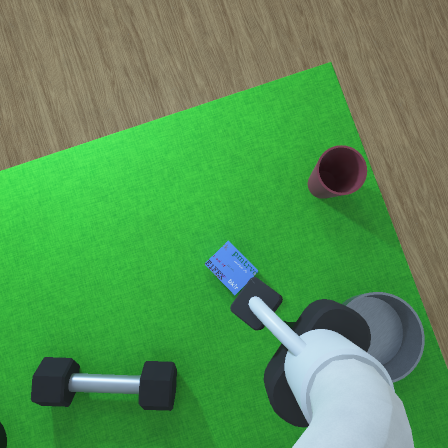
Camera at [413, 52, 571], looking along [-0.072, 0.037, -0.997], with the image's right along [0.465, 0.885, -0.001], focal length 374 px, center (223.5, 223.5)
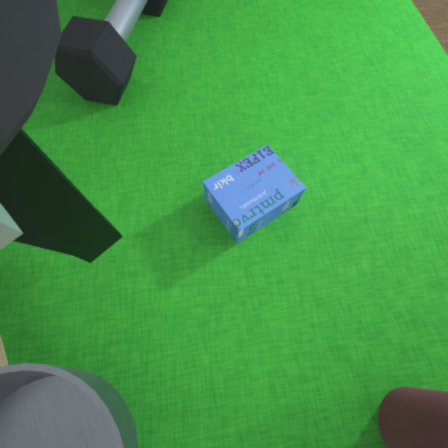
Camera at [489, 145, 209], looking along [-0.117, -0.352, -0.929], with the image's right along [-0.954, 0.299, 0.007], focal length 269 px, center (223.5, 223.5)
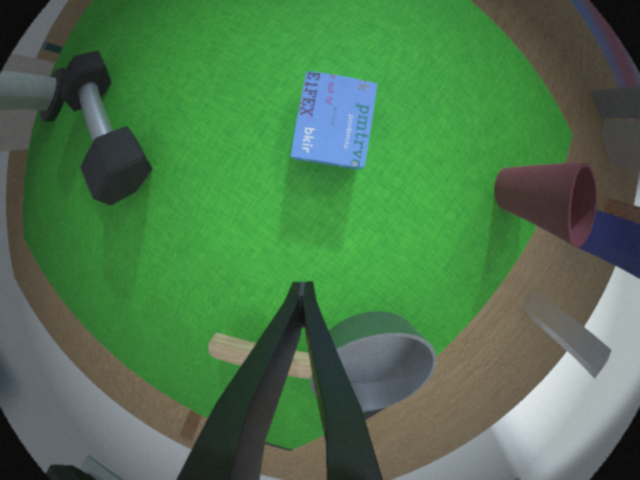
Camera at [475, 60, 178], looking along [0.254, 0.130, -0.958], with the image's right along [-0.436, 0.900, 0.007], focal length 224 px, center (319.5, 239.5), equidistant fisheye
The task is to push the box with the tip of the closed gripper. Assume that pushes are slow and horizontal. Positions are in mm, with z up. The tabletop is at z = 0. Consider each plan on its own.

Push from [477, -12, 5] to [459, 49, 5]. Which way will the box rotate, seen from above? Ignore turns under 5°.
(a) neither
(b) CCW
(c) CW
b

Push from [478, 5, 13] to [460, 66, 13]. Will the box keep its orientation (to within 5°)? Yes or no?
No

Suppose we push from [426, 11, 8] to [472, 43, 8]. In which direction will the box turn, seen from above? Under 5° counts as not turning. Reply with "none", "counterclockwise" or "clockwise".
counterclockwise

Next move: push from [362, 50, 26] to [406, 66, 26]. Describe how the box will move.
It slides, and turns clockwise by about 15° (seen from above).

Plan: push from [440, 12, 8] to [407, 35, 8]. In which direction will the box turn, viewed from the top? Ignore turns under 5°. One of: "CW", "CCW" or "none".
CW

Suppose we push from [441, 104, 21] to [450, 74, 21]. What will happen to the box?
It slides, and turns clockwise by about 15° (seen from above).
